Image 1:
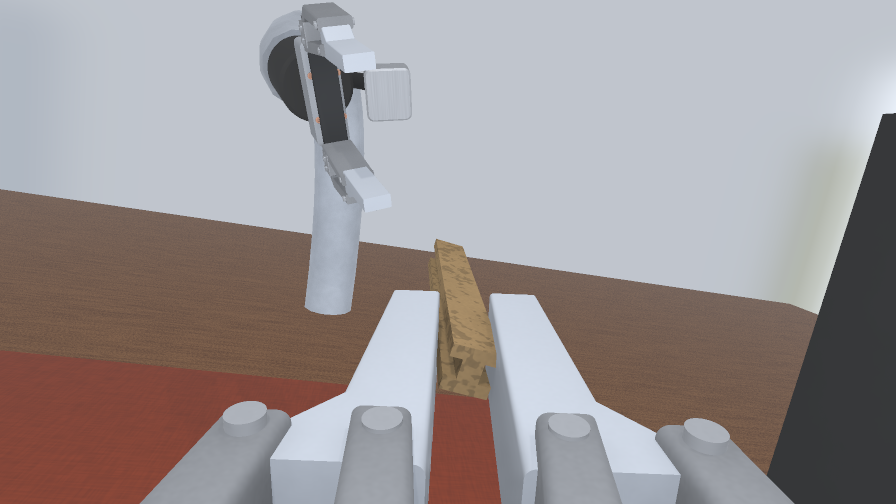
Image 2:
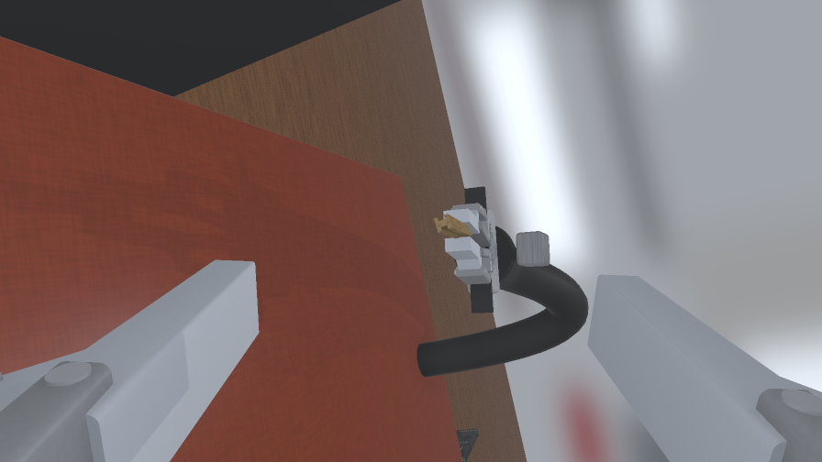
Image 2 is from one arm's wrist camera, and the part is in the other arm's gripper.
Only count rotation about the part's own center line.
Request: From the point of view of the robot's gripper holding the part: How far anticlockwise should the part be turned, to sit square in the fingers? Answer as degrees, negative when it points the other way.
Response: 15.4
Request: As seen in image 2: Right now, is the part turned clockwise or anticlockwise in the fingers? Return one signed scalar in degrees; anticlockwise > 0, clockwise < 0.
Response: 15.4
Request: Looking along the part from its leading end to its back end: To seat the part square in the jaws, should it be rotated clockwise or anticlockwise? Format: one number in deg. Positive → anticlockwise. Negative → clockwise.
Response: -15.4
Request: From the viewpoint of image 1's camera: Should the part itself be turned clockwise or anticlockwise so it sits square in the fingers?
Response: Anticlockwise
